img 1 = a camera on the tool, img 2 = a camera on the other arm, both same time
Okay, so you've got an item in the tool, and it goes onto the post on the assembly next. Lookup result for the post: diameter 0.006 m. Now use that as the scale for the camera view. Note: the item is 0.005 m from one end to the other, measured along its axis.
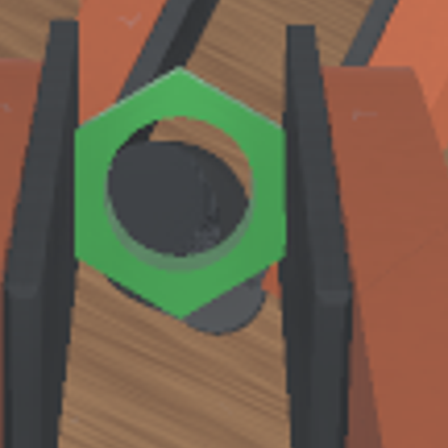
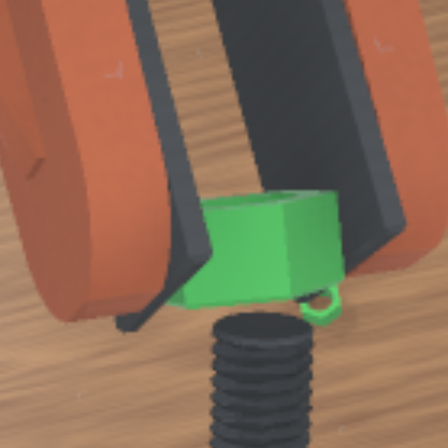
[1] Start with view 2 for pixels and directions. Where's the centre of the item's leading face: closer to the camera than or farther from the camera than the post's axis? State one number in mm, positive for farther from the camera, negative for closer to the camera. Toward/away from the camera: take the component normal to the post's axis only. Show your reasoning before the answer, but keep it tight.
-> Leading end at [245, 293], post at [263, 325]
Gap along the axis ≈ 2.2 mm
Pushed straight on, it lands at [244, 331]
Its miss has a component of 6.7 px closer to the camera
Scale that way ≈ 5.17 px/mm
Offset = 6.7 / 5.17 = 1.3 mm
Answer: -1.3

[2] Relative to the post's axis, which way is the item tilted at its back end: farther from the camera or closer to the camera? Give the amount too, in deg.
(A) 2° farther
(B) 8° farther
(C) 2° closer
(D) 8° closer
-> B

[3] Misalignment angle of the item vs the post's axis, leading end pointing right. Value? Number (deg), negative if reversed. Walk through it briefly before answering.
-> Leading end at [245, 293]
10 mm back along its center line: [226, 111]
If it were straight, that would be at [249, 112]
The difference has a component of 23.4 px left
At about 18.6 px/mm, that's 23.4 / 18.6 = 1.3 mm
Its back end leans asin(1.3 / 10) = 7° that way, so its leading end points right
Answer: 7
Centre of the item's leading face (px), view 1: [179, 182]
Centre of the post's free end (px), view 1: [150, 200]
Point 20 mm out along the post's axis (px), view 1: [118, 160]
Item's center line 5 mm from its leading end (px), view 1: [179, 193]
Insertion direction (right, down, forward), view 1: [0.06, 0.30, 0.95]
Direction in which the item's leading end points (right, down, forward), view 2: [0.10, 0.98, 0.17]
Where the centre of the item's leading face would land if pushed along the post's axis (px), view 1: [182, 186]
